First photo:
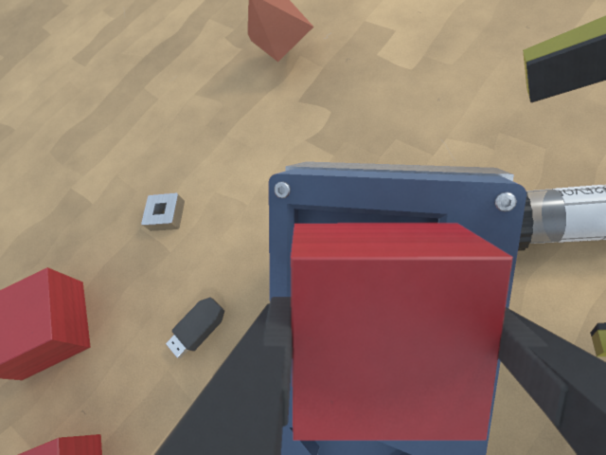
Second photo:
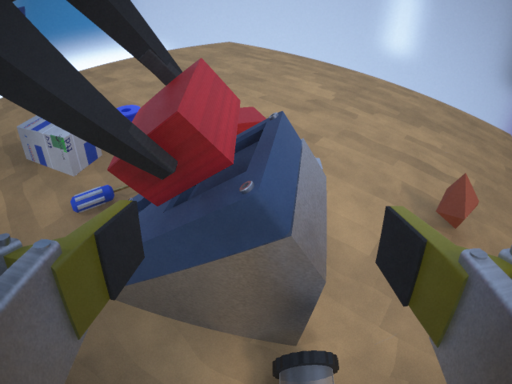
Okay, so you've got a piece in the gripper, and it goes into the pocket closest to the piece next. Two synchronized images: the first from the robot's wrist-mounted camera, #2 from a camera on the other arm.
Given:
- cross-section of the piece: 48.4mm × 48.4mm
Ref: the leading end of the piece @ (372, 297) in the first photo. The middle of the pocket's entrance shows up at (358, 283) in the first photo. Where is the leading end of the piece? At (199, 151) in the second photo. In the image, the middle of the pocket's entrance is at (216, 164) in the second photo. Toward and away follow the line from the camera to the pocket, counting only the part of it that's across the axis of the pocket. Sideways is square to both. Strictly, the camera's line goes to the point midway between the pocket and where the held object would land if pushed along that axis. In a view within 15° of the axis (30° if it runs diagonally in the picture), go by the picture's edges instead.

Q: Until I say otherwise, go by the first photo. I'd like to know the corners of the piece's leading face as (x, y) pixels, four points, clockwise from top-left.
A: (294, 223), (456, 222), (442, 365), (295, 364)
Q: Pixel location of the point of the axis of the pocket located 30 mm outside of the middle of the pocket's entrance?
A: (343, 323)
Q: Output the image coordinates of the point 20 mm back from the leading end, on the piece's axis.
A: (385, 330)
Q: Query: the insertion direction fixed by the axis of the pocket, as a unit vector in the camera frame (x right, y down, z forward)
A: [0.28, -0.23, 0.93]
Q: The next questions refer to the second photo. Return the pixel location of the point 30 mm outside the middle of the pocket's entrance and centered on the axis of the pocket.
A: (181, 119)
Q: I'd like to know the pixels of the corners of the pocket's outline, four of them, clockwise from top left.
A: (199, 160), (263, 125), (243, 170), (166, 209)
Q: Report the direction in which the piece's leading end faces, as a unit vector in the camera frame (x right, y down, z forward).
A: [0.58, 0.54, 0.61]
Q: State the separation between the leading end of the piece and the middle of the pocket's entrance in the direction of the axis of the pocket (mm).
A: 12.0 mm
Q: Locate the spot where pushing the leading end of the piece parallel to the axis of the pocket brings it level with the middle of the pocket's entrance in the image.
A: (214, 169)
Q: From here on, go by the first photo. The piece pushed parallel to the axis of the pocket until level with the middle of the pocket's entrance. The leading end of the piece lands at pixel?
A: (375, 283)
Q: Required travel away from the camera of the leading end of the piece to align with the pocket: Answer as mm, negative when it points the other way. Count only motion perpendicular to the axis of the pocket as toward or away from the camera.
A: 1.9
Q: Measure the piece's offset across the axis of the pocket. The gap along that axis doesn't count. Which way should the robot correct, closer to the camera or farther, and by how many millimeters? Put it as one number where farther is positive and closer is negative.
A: +1.9 mm
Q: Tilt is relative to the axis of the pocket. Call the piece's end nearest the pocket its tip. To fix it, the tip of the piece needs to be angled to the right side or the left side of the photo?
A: It needs to be angled to the right side.
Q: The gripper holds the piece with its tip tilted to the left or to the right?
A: The tip is tilted to the left.
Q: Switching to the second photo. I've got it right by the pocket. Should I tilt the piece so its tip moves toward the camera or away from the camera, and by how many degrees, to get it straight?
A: Tip toward the camera, 13°
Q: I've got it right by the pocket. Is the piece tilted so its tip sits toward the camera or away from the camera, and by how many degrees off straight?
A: Tip away from the camera, 13°
